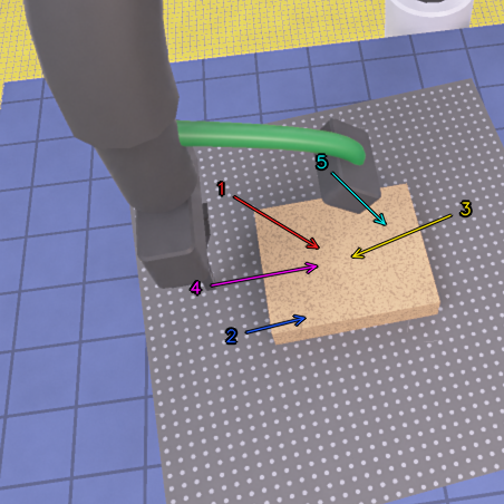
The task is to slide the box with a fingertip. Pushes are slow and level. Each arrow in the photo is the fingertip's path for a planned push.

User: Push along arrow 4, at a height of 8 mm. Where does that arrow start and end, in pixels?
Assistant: From (211, 285) to (315, 266)

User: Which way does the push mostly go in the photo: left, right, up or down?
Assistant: right

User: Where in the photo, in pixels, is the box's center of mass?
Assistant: (343, 261)

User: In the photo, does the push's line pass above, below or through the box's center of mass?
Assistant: Through it

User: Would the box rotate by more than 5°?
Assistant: No
